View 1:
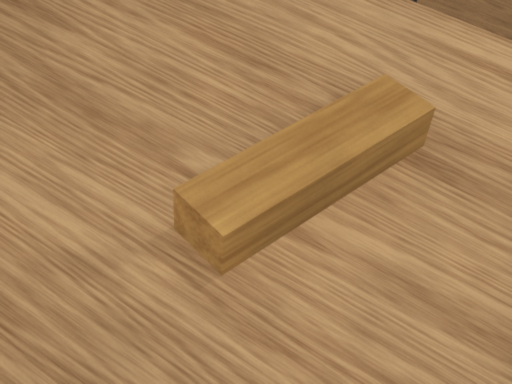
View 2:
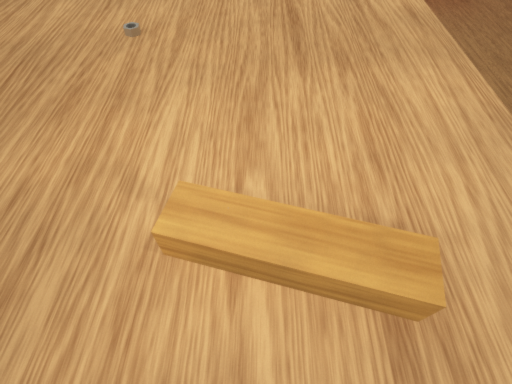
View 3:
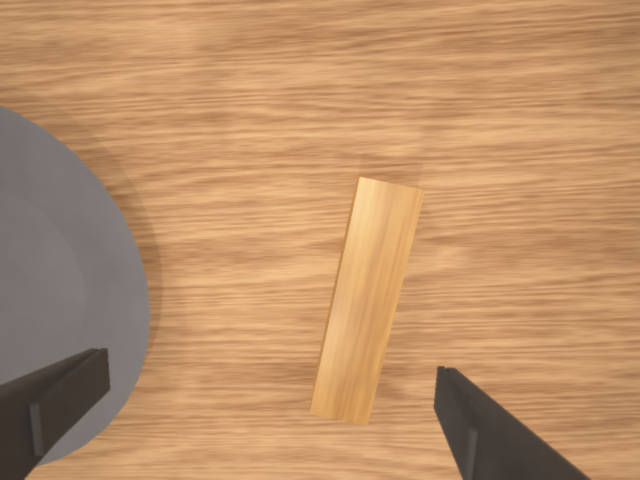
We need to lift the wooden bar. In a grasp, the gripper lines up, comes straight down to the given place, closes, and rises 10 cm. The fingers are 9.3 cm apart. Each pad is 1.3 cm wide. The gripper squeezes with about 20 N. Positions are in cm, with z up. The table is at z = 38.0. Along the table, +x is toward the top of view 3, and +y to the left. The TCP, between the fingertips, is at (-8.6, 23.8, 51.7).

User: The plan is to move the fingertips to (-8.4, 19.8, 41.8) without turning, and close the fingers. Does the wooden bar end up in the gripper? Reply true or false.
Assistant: false

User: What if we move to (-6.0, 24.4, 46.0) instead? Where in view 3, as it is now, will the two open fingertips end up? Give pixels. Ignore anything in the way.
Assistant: (166, 243) and (388, 253)

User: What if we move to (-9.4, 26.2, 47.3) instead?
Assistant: (113, 331) and (343, 343)

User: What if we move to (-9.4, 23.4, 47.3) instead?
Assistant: (183, 330) and (416, 342)

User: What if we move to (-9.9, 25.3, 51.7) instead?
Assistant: (63, 408) and (378, 426)
